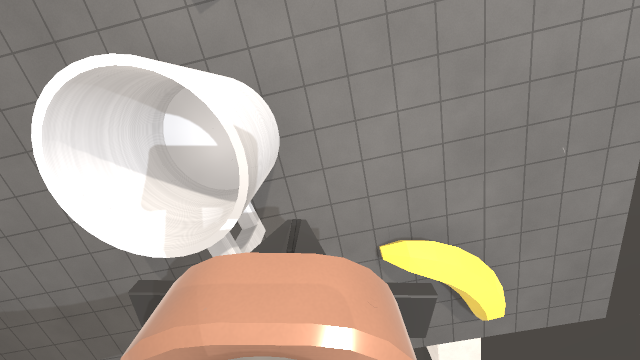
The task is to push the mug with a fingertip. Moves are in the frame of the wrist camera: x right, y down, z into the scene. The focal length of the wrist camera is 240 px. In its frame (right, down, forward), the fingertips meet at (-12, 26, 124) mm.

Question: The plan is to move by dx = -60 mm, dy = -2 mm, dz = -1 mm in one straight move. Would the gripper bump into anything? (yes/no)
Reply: yes

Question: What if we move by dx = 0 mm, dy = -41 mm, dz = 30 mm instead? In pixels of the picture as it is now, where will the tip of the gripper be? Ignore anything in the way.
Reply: (302, 156)

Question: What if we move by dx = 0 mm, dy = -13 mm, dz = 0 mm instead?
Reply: (297, 206)
